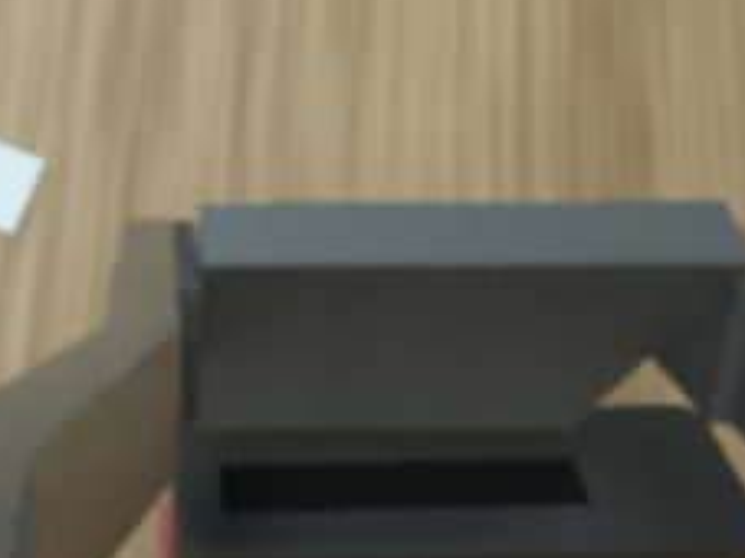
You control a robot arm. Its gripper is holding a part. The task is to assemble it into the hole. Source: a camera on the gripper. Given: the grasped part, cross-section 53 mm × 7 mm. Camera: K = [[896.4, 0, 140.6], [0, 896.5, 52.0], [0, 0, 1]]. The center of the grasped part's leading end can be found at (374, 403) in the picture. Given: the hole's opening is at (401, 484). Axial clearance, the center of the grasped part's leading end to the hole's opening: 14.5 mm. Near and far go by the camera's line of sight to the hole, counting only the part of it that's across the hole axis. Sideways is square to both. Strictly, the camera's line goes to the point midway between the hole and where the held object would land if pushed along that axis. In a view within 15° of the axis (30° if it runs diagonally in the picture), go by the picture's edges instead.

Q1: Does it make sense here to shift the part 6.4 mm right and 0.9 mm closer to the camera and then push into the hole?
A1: No. Swing the part's back end 6° left and 14° farther from the camera, pivoting on its leading end. Then make that move, and guide it straight in.
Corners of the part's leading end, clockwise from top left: (184, 379), (556, 377), (571, 428), (186, 429)
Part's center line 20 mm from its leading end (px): (405, 348)
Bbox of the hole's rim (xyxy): [217, 456, 593, 513]
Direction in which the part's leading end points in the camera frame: [0.01, 0.64, 0.77]
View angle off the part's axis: 23°
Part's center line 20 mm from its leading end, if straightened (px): (397, 309)
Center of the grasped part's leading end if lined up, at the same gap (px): (419, 427)
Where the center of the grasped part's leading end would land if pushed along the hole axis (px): (359, 461)
